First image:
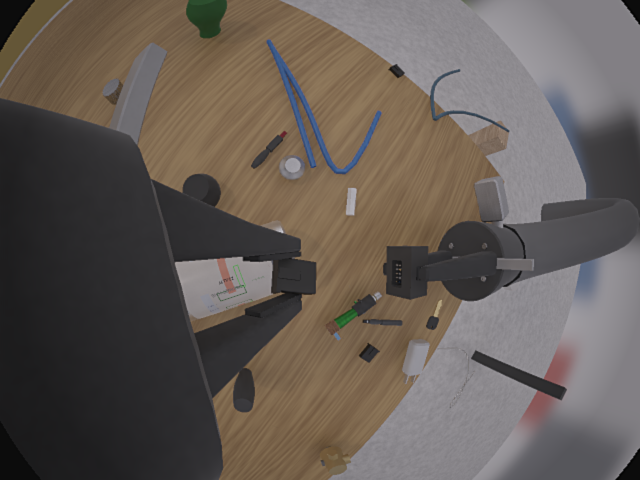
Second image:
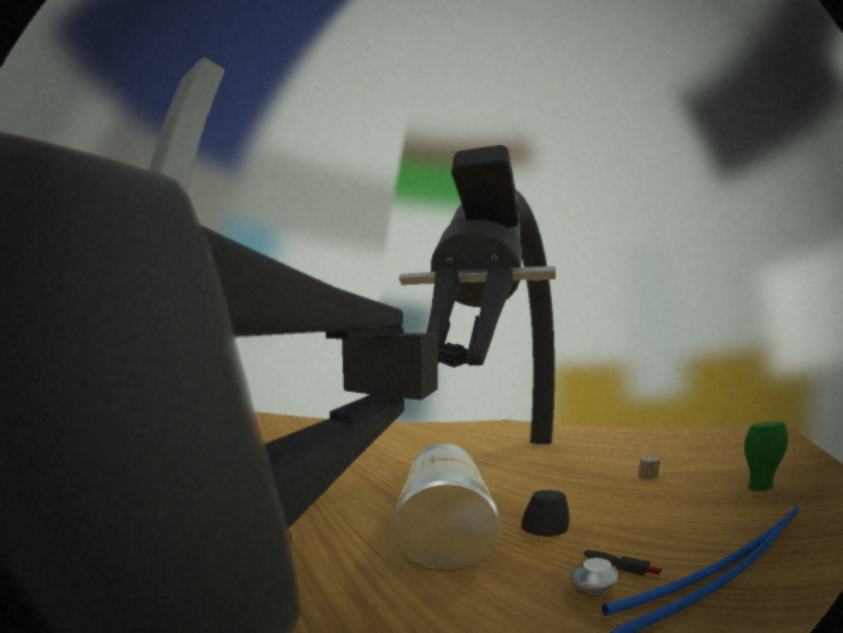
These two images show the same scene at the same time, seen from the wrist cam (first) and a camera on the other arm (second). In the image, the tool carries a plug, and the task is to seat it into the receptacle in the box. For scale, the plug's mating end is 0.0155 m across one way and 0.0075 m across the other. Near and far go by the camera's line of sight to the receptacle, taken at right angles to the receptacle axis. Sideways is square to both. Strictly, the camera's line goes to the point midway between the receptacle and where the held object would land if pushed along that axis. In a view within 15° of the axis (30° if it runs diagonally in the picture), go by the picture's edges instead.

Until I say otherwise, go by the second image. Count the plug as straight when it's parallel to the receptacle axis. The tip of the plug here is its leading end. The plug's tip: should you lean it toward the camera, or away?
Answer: toward
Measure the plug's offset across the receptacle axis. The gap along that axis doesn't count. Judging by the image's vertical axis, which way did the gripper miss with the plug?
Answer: Down
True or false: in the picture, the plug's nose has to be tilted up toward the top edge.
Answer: False
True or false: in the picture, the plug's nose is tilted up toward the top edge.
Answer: True
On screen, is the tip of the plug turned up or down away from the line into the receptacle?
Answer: up
